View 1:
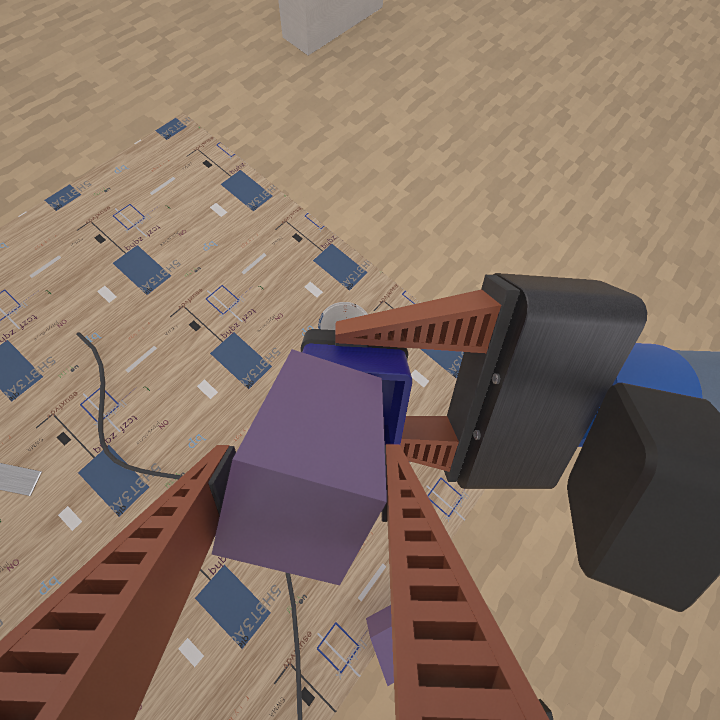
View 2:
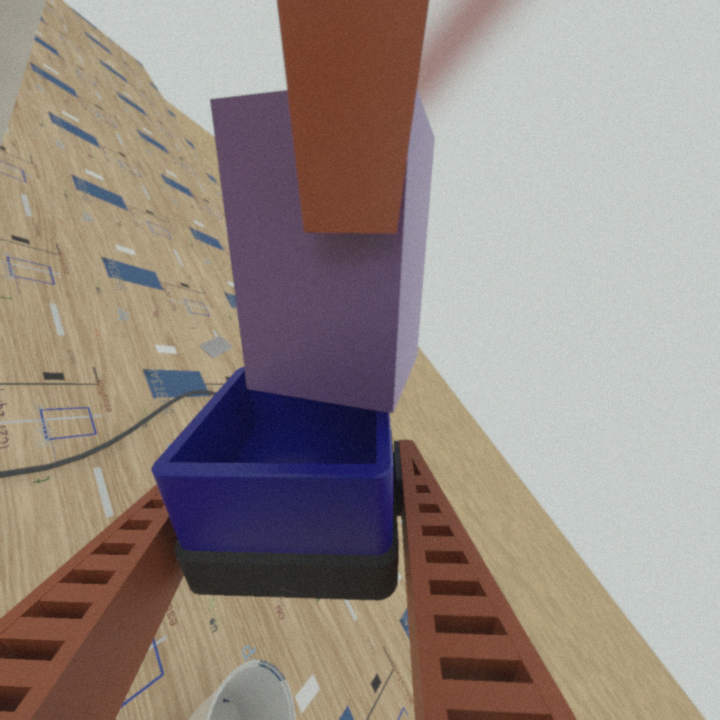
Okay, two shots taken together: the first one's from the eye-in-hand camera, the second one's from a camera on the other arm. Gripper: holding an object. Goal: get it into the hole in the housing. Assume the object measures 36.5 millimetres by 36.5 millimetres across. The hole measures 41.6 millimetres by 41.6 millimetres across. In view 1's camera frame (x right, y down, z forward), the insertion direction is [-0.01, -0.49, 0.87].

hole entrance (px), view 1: [351, 417]
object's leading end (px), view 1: [324, 400]
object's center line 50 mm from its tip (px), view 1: [299, 503]
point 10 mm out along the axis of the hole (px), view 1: [351, 433]
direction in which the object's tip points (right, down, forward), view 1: [0.04, -0.45, 0.89]
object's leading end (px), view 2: [342, 370]
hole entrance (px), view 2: [294, 405]
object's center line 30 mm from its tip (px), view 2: [341, 258]
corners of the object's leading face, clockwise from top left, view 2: [247, 388], [311, 343], [417, 355], [393, 413]
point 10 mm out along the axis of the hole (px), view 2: [289, 370]
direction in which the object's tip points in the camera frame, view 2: [-0.01, 0.93, 0.37]
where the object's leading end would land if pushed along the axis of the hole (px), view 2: [343, 382]
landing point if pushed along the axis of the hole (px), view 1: [325, 395]
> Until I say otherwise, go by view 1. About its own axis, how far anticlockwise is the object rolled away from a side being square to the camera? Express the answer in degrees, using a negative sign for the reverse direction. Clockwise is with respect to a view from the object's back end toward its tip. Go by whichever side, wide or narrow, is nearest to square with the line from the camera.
-5
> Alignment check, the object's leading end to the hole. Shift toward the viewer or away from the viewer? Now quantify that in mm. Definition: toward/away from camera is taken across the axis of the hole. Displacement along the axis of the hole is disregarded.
away, 11.2 mm
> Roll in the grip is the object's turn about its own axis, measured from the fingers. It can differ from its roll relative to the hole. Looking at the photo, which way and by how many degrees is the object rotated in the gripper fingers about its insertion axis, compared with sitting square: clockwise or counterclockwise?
clockwise, 21°
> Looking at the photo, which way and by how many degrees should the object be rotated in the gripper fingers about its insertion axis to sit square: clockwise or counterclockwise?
counterclockwise, 21°
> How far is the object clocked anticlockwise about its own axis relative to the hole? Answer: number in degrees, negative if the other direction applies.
-14
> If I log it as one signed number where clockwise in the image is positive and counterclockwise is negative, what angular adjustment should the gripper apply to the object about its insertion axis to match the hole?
-14°
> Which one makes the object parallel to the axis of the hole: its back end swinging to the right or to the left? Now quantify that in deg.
right, 3°
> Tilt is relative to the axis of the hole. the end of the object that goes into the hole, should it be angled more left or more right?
left
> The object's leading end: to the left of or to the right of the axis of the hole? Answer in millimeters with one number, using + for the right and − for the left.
-12.0
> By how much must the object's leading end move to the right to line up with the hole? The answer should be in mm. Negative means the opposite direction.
12.0
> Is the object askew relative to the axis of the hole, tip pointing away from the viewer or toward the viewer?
away
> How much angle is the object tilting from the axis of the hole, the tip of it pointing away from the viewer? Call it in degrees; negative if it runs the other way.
3
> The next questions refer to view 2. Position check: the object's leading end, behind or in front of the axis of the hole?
behind
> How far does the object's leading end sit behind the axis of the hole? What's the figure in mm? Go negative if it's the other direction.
9.3
